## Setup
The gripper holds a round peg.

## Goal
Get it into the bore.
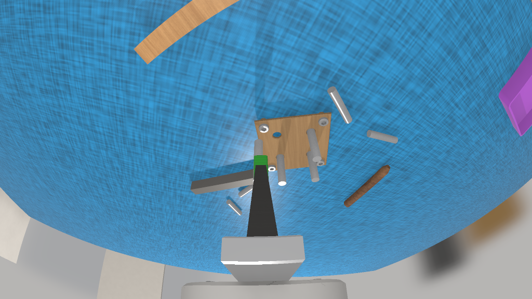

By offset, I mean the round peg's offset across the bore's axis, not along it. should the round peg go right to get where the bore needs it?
yes
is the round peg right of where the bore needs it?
no
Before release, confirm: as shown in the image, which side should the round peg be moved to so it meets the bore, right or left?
Right
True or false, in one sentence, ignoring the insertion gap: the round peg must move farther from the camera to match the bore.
True, it must move farther from the camera.
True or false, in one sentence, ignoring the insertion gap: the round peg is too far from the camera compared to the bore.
False, it is not too far from the camera.
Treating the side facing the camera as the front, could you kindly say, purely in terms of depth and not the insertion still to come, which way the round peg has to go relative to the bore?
Toward the back
